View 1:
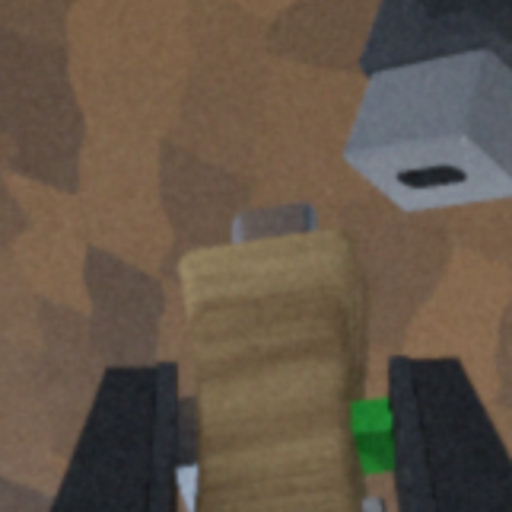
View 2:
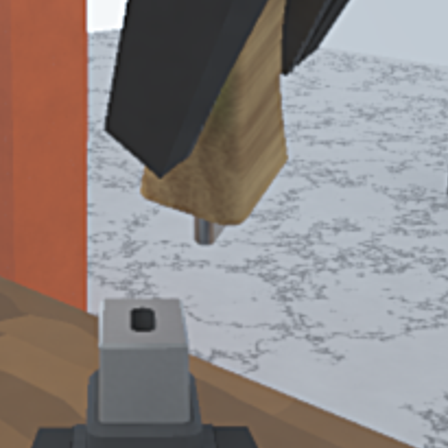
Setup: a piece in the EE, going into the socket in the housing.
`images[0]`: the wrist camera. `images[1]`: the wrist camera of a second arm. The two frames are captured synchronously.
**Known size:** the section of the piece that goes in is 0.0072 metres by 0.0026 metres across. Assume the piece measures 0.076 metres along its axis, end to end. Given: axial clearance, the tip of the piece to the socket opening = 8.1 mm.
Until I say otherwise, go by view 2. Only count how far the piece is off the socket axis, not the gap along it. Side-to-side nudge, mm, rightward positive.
-8 mm
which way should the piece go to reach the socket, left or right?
left
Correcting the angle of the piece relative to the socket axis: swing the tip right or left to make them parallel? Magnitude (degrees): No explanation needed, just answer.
Left, 0.3°
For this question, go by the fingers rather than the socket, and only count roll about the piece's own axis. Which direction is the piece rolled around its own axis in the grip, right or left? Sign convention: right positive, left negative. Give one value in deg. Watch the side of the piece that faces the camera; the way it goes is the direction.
11.5
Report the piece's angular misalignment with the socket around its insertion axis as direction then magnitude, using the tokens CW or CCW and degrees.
CW 29.6
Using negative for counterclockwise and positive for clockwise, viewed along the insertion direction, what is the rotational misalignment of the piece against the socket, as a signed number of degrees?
+29.6°
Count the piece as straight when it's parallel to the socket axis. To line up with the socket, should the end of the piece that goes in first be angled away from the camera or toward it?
toward
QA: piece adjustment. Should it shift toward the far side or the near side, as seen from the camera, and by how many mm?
Near side, 9 mm
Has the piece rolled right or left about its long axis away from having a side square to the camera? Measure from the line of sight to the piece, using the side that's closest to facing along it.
Left
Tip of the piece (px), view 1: [275, 216]
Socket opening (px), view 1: [431, 177]
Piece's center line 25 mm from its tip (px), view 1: [283, 462]
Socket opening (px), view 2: [142, 319]
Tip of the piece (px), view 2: [213, 227]
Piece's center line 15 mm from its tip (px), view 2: [216, 122]
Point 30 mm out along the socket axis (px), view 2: [142, 46]
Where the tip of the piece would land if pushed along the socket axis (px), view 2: [212, 293]
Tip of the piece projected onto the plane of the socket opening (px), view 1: [305, 137]
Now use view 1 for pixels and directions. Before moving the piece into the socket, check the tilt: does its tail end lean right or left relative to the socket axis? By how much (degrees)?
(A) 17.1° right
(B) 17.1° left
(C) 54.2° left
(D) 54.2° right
A
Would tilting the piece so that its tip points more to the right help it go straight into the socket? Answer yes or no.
yes
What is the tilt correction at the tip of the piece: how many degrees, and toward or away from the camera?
19.0° toward the camera
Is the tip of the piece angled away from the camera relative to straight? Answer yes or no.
yes
